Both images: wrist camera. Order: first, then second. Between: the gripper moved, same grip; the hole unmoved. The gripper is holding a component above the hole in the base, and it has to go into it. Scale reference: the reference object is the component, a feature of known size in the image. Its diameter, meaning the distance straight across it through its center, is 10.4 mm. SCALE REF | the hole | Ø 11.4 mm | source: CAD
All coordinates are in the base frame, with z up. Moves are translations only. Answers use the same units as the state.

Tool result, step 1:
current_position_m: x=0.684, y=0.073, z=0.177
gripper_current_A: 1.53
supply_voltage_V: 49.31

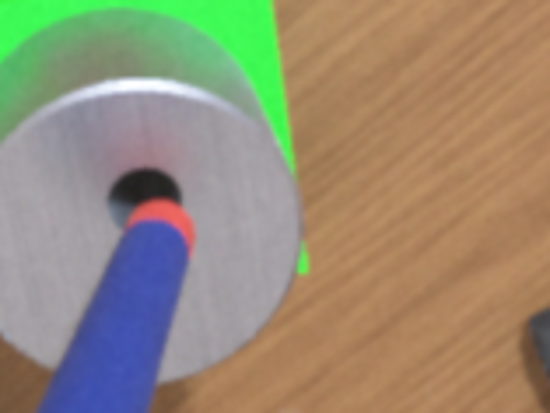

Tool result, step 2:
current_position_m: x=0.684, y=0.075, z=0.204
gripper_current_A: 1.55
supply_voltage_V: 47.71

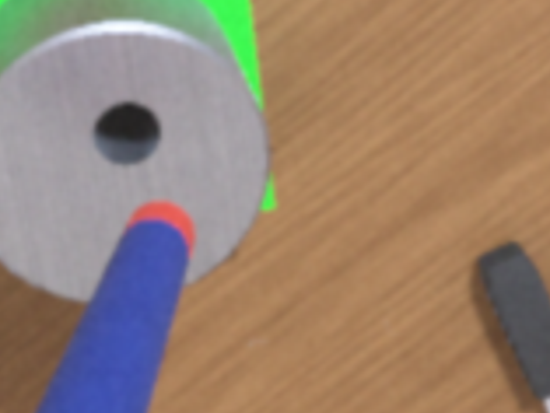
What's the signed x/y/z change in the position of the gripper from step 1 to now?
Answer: x=0.000, y=0.002, z=0.027
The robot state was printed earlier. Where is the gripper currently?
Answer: x=0.684, y=0.075, z=0.204
